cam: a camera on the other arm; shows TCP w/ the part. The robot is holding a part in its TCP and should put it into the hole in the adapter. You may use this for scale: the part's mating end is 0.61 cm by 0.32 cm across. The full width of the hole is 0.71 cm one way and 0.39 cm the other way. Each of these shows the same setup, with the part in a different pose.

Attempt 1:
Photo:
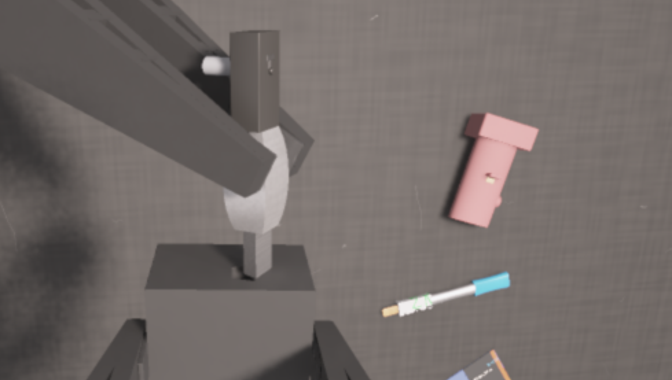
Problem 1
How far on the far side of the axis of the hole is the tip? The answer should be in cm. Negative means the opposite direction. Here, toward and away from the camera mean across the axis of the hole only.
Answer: 0.0
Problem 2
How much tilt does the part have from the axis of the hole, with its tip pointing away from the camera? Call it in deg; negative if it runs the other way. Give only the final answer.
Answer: -1.2
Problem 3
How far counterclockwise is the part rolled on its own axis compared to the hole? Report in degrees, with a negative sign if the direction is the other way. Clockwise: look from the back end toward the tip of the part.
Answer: -31.3
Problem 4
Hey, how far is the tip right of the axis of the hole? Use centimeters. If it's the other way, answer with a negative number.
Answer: 0.3
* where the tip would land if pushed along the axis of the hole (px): (256, 272)

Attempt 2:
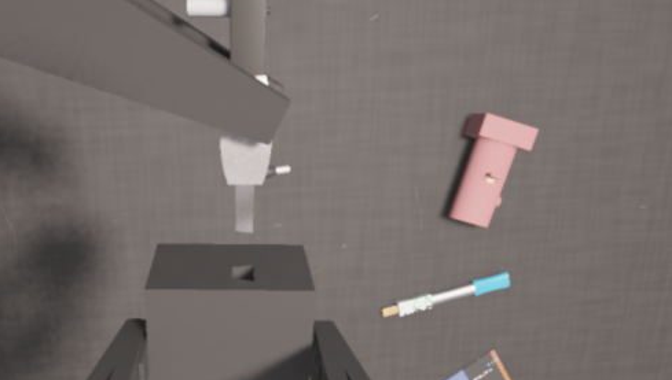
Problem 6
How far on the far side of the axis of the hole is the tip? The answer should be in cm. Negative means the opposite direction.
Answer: 0.0
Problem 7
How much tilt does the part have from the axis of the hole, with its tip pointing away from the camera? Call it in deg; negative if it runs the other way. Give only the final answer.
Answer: 0.0
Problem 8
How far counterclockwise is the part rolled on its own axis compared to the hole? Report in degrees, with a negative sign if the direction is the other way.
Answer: 0.0
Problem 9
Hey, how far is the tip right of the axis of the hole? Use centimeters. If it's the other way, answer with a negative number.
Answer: 0.0
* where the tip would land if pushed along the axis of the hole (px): (242, 272)

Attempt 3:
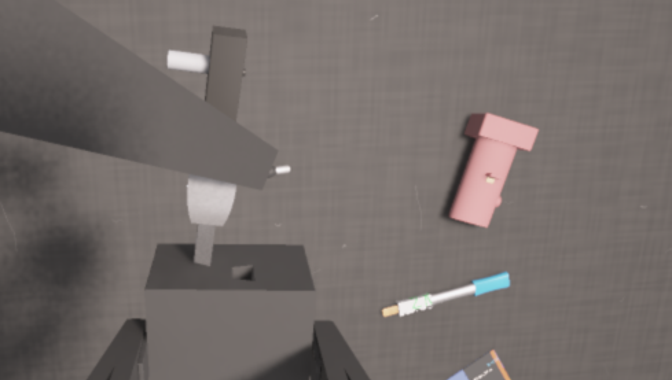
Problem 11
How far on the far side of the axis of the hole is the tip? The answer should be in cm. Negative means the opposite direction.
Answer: 0.6
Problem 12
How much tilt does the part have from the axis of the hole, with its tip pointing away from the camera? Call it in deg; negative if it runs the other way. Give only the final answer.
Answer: 6.6
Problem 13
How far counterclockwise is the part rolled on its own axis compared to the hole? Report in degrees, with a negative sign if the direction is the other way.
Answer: 2.1
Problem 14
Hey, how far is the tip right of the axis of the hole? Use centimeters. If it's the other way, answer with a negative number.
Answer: -0.8
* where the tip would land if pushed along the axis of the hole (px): (202, 261)

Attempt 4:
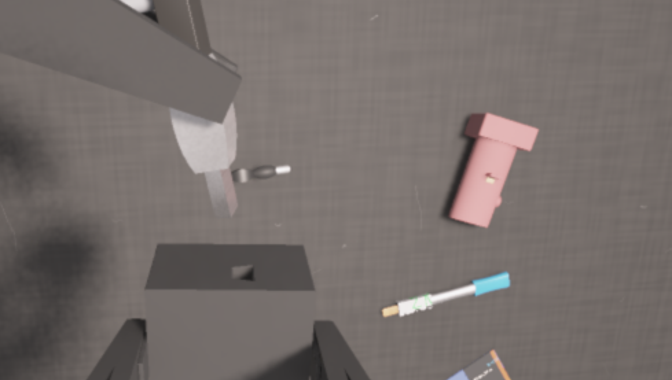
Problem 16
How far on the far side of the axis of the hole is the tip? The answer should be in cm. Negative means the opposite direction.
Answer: 0.0
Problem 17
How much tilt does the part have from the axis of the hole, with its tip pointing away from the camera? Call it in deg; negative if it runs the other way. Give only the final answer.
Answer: 0.9
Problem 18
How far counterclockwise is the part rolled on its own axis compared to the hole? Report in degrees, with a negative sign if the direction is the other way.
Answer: -12.5
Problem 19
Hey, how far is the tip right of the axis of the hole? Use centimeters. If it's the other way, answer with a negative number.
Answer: -0.3
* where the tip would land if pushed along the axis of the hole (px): (226, 272)
